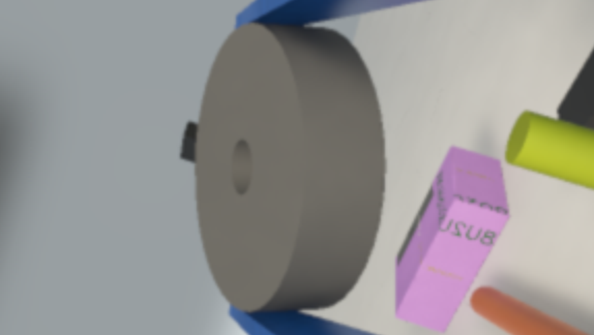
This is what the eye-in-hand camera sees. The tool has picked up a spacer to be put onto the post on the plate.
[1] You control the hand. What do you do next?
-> Swing the spacer's tail end 14° toward the top of the picture and 22° to the far side, pivoting on its leading end. Move the spacer 0.012 m toward the top of the picture and 0.021 m to the near side. Then slide it straight on.
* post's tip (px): [517, 137]
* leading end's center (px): [313, 168]
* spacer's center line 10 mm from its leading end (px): [250, 167]
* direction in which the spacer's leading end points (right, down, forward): [0.96, 0.01, 0.28]
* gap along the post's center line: 0.020 m
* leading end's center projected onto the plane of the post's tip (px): [446, 209]
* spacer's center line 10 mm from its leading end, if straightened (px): [248, 147]
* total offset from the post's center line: 0.024 m
